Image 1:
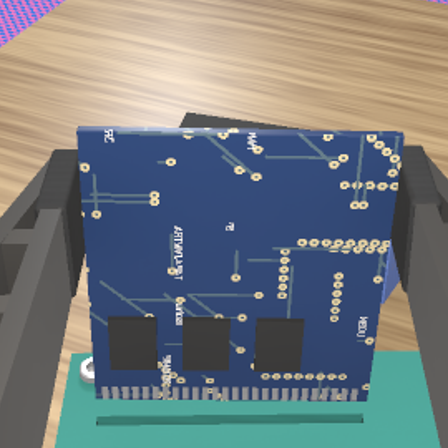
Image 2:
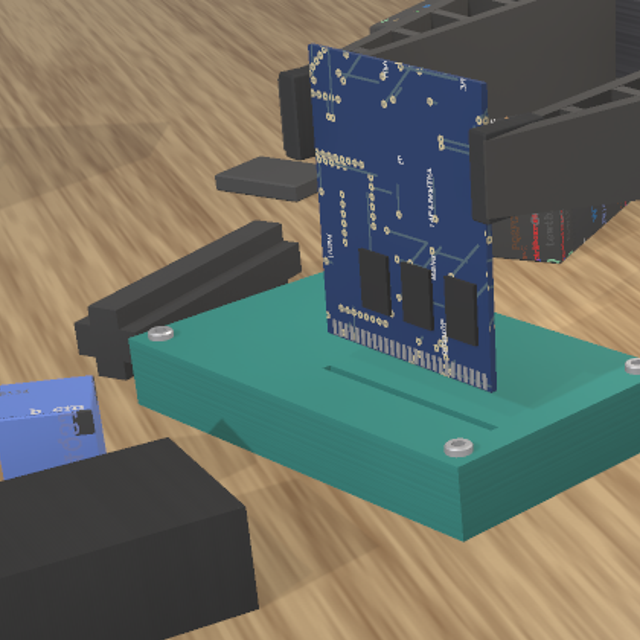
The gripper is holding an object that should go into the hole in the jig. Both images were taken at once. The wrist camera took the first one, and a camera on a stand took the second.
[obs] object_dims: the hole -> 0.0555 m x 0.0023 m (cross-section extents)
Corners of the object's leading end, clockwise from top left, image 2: (330, 333), (335, 332), (494, 390), (489, 392)
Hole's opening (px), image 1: (230, 419)
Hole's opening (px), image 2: (407, 396)

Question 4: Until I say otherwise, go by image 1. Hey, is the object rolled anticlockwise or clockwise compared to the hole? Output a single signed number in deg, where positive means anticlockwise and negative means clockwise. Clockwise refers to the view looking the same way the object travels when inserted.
-1

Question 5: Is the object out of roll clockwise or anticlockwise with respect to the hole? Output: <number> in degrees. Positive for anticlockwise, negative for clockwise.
-1
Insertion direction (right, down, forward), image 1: [-0.03, 0.90, 0.44]
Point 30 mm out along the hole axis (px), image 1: (234, 311)
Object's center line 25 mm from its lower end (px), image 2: (403, 252)
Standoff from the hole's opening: 8 mm
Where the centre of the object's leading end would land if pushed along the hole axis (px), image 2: (412, 394)

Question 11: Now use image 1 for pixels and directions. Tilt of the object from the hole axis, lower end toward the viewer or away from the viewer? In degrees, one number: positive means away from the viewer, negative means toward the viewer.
+2
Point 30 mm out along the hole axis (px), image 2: (396, 269)
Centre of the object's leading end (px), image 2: (409, 361)
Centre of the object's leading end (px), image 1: (231, 397)
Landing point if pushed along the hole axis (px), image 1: (231, 425)
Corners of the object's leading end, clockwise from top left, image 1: (100, 393), (362, 395), (363, 402), (99, 399)
